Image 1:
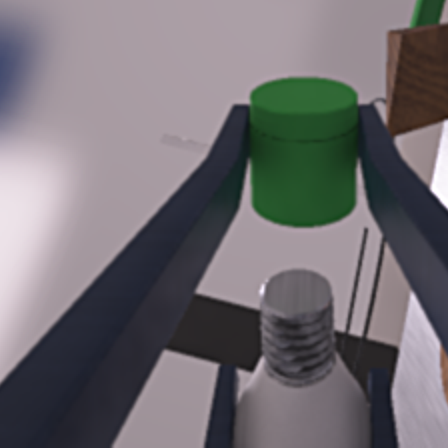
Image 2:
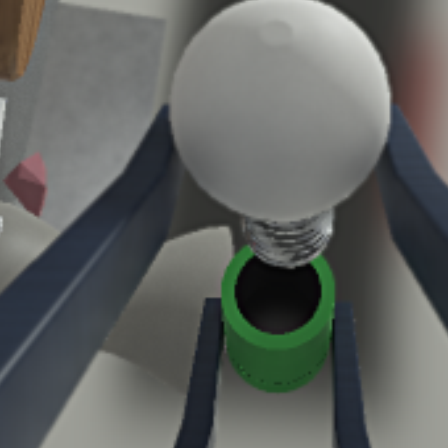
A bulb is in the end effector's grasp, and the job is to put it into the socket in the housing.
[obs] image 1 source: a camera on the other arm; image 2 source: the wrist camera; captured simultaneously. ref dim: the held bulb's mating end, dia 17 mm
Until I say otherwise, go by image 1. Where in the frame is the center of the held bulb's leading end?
(296, 290)

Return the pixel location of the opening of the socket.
(303, 198)

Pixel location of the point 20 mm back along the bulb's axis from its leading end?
(299, 369)

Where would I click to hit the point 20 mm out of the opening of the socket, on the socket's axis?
(303, 282)

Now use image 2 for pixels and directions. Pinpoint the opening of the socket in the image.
(278, 289)

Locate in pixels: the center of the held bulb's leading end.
(287, 225)

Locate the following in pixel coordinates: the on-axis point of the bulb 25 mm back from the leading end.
(283, 149)

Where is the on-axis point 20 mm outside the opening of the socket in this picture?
(278, 241)

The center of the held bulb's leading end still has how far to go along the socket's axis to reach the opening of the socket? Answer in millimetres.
23.1 mm

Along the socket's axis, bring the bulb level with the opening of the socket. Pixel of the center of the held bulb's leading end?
(286, 282)

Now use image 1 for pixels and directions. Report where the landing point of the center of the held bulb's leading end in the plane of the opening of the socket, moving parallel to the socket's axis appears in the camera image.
(296, 194)

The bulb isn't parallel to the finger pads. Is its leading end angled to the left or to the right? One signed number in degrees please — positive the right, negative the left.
-2

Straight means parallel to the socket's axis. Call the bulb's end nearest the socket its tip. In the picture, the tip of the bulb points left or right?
left

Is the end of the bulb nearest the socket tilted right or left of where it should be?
left

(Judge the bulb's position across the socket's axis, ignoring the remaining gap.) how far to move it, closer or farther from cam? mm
closer, 1.6 mm

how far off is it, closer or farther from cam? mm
farther, 1.6 mm
